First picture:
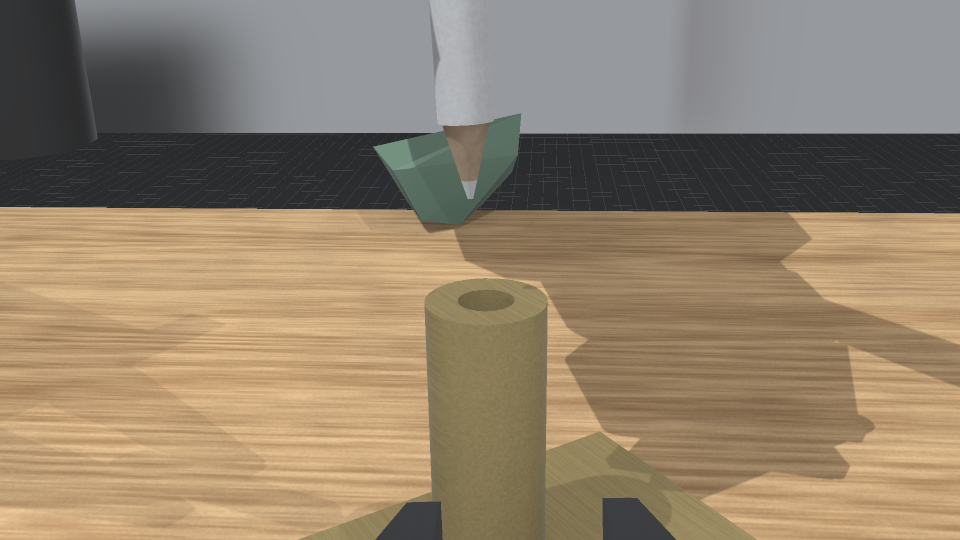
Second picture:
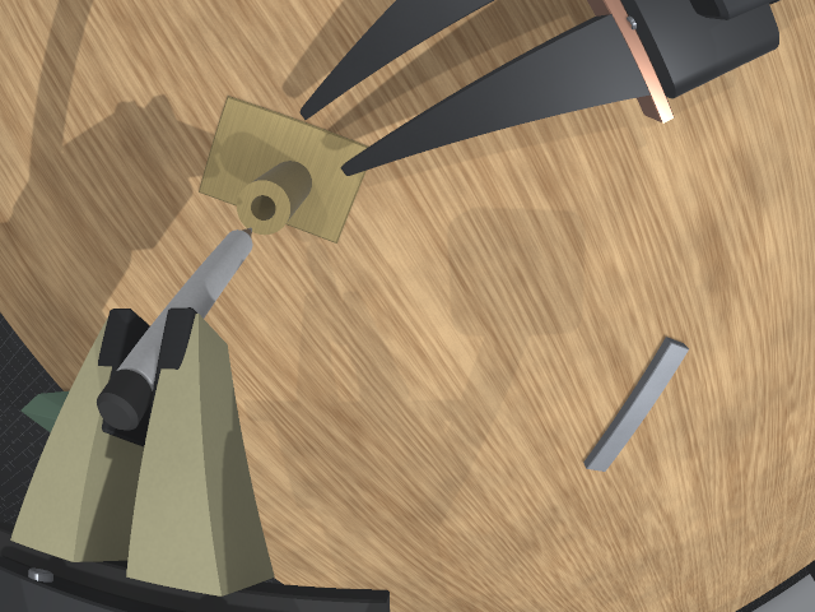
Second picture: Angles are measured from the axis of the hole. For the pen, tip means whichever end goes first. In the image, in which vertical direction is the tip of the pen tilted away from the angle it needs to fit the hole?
Up

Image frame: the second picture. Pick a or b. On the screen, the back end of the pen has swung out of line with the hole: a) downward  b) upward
a

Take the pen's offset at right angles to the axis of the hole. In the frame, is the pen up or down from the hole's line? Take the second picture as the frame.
It's down from the line in the frame.

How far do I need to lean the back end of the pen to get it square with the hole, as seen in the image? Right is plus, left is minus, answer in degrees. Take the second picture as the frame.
2°

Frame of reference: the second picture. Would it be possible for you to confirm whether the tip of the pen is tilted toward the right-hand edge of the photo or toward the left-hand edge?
It is tilted toward the right-hand edge.
